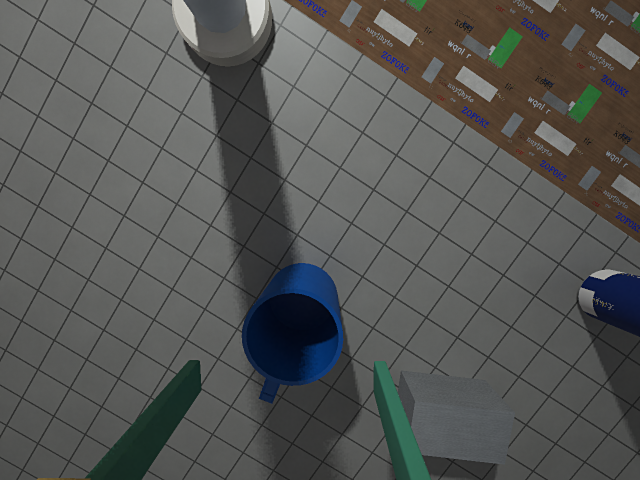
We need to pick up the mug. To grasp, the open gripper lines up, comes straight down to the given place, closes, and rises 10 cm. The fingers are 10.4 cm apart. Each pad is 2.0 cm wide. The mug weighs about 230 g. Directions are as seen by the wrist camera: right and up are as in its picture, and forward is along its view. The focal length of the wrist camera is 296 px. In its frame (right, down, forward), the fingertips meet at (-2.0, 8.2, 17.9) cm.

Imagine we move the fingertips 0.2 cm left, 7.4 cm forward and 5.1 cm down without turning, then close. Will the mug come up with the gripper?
Yes.
